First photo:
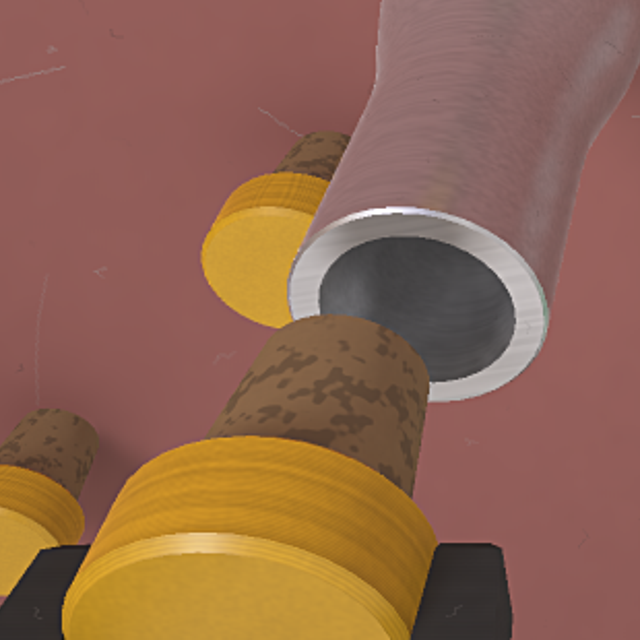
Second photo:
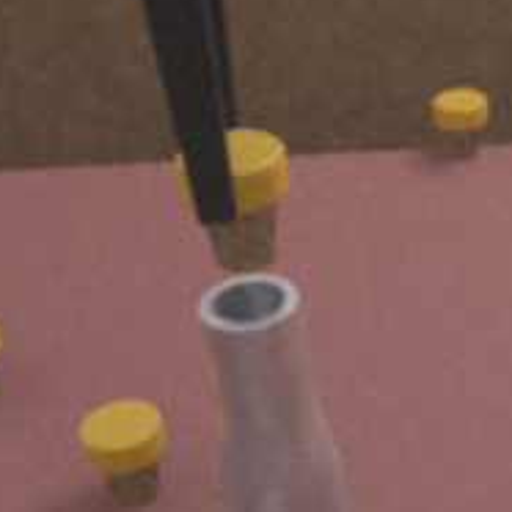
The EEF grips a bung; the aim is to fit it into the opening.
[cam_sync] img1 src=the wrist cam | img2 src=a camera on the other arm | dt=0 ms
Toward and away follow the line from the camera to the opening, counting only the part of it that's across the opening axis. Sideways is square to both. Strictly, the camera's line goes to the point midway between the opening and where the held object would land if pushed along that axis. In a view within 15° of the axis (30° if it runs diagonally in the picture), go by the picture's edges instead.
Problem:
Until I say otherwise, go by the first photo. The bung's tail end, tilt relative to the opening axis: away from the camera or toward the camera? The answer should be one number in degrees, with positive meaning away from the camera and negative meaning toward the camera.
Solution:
0
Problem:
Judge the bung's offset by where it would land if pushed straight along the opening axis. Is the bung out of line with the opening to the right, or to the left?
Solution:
left
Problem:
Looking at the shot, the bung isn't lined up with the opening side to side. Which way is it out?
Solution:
Left
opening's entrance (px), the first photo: [417, 311]
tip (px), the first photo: [345, 377]
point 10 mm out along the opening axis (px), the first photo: [394, 381]
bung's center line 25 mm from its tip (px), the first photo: [260, 596]
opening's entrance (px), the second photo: [248, 300]
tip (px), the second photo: [247, 257]
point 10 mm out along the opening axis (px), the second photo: [242, 268]
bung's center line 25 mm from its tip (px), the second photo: [232, 171]
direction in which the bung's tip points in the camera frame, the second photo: [0.08, 0.82, 0.57]
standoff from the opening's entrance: 10.7 mm
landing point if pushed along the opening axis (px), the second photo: [253, 291]
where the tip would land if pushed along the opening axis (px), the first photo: [373, 303]
